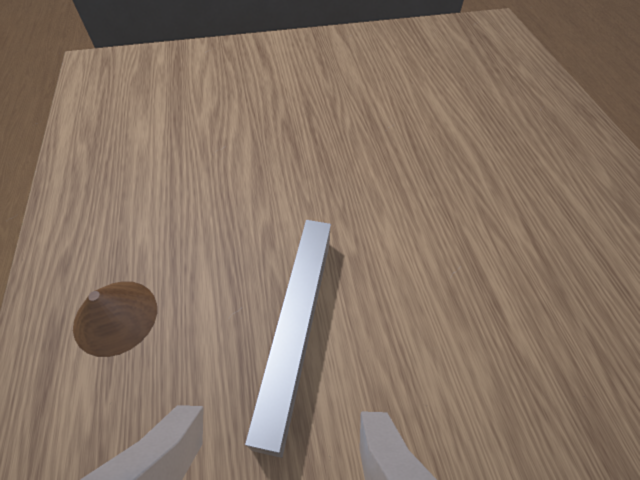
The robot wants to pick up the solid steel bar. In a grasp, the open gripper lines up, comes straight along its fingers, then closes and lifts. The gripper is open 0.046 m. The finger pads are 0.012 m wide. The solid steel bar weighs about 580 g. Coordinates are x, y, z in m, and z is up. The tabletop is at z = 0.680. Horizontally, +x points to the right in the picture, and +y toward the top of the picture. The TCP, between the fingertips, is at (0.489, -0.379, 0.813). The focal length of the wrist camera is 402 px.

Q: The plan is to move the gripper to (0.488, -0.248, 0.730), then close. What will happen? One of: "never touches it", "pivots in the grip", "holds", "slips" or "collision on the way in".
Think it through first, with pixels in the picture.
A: Open fingertips: (263, 228) and (334, 230)
Their height above the table: 0.050 m
Way in: clear.
Between the pads: nothing. They close 0.024 m short of it.
Answer: never touches it

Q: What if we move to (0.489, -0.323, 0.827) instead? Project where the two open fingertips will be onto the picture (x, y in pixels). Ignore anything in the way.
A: (219, 241) and (355, 245)
